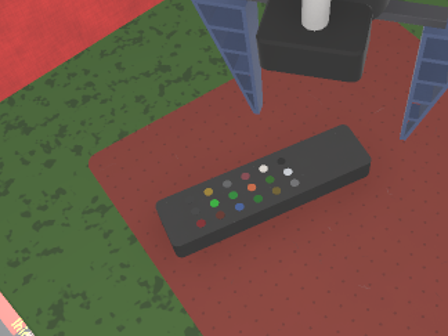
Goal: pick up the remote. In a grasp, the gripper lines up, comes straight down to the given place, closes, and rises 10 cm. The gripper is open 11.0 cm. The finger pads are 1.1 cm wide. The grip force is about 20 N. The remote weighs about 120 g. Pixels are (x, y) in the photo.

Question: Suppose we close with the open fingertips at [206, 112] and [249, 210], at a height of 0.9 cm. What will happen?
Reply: A finger hits the remote on the way in.
